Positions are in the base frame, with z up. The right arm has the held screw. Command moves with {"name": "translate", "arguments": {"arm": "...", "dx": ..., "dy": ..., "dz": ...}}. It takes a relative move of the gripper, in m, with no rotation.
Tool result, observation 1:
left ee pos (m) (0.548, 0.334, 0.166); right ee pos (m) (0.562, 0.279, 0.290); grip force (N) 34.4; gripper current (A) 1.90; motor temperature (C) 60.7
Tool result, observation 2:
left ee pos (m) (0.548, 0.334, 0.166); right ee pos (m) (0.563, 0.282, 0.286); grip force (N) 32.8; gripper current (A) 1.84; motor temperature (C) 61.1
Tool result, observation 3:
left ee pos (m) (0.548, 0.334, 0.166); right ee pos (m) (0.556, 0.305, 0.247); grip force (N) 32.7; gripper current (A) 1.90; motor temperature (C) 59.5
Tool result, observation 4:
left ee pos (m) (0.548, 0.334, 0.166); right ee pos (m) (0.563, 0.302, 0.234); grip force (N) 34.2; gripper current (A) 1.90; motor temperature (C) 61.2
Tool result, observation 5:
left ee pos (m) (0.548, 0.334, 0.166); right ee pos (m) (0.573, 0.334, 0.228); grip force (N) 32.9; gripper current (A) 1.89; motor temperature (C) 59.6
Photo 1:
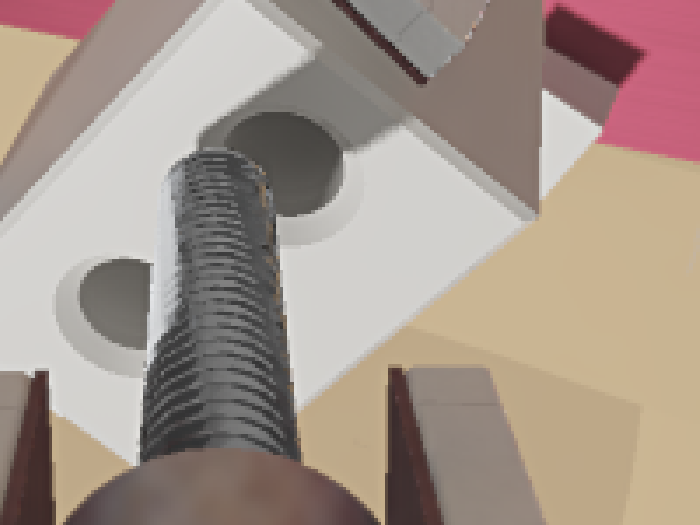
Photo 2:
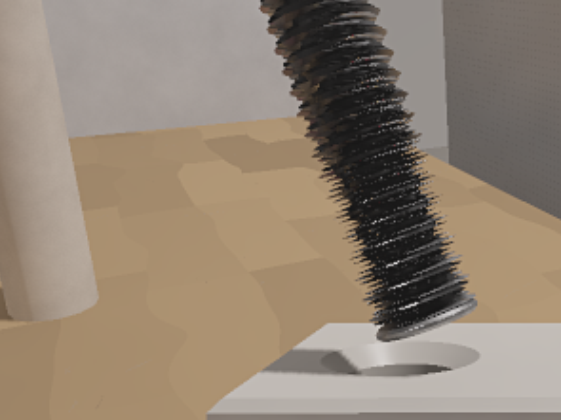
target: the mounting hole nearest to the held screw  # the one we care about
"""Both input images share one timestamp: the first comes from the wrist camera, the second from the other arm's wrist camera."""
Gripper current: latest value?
1.89 A
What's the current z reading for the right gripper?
0.228
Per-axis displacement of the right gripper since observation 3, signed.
(0.017, 0.029, -0.019)
